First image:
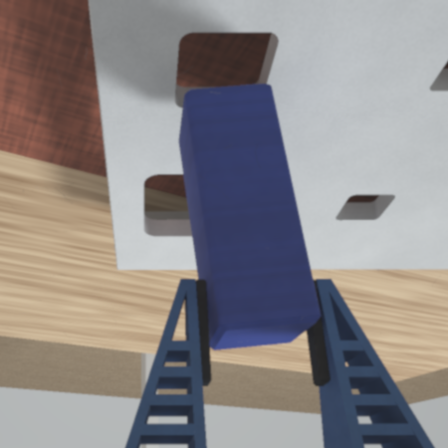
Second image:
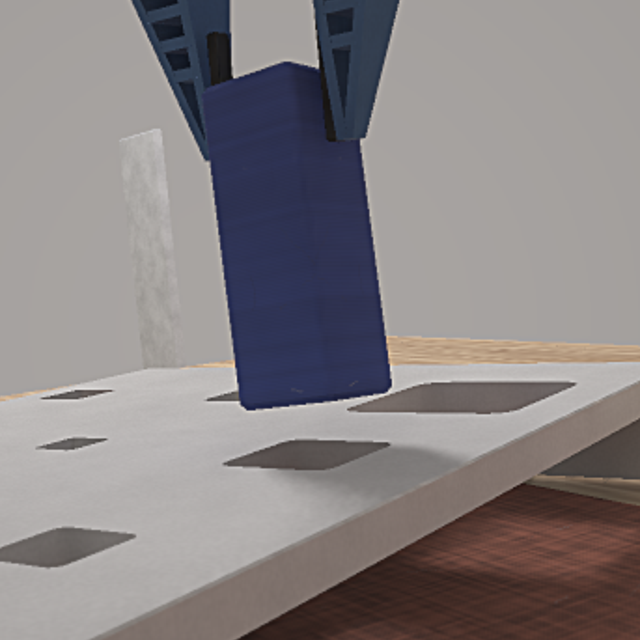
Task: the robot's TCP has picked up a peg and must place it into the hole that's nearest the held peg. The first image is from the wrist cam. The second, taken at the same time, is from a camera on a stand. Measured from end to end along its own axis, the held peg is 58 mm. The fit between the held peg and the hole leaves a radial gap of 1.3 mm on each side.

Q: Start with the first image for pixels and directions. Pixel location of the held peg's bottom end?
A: (221, 112)
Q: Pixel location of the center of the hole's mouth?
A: (223, 73)
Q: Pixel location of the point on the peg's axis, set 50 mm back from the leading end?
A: (254, 301)
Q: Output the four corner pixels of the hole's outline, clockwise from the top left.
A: (179, 32), (281, 32), (259, 108), (174, 108)
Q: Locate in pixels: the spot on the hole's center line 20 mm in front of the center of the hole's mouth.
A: (228, 137)
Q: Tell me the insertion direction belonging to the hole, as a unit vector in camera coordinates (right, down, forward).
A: [0.00, -0.93, 0.38]
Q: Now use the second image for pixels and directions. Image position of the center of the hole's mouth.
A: (307, 453)
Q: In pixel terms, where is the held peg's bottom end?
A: (317, 401)
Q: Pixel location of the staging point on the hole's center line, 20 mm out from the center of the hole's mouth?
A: (296, 341)
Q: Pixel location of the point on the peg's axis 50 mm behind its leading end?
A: (282, 126)
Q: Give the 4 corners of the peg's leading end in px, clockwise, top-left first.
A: (246, 411), (305, 402), (387, 392), (330, 401)
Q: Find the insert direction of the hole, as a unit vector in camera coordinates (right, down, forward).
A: [0.10, 0.99, 0.08]
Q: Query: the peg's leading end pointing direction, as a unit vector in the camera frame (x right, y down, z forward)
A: [0.13, 0.99, -0.05]
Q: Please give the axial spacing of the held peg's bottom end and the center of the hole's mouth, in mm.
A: 9 mm
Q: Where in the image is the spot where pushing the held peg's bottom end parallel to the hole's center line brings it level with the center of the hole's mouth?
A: (322, 449)
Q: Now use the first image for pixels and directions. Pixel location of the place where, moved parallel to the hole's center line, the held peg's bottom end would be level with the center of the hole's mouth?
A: (219, 86)
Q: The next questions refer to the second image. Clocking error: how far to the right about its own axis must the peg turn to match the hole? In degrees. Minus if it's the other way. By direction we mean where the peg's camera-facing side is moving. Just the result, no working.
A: 0
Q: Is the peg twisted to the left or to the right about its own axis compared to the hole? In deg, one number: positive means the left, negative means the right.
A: 0
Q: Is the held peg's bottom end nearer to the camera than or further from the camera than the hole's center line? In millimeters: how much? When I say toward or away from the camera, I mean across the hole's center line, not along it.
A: Further, 3 mm
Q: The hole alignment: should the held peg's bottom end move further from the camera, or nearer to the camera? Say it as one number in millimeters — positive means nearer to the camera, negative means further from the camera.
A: 3
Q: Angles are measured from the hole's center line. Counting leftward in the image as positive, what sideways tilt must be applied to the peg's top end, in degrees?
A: -2°
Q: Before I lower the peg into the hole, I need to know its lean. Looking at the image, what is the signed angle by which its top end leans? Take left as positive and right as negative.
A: 2°
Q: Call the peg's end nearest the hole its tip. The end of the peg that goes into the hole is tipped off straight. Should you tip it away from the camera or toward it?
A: away
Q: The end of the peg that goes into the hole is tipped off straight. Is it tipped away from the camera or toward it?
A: toward
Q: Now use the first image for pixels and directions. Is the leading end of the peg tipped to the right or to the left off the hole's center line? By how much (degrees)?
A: Left, 5 deg
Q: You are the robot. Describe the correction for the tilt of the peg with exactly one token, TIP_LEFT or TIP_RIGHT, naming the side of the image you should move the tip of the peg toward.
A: TIP_RIGHT
